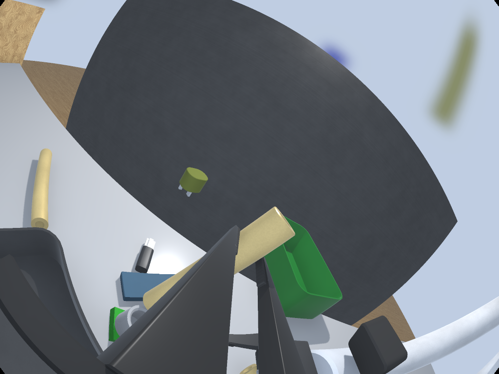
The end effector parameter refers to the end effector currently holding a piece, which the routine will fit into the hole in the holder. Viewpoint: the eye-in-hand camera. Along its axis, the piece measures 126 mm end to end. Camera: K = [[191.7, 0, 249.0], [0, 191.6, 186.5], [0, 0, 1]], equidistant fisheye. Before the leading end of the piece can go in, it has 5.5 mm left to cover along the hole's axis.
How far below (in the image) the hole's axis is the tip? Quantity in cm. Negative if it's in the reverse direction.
-1.07
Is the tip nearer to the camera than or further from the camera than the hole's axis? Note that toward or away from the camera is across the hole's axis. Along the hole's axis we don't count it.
further
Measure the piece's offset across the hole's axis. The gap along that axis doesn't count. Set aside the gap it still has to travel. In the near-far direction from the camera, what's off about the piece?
It's too far from the camera.
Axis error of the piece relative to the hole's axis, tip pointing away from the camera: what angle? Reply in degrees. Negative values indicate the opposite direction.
0
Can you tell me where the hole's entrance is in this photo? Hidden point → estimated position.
(143, 322)
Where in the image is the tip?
(153, 302)
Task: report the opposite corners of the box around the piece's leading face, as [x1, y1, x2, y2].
[143, 291, 163, 314]
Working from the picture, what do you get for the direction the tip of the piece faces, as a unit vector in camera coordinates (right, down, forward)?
[-0.79, 0.60, 0.11]
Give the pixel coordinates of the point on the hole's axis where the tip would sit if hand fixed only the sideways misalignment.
(147, 320)
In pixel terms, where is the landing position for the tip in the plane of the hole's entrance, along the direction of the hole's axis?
(149, 304)
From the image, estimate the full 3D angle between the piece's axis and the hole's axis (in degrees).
0
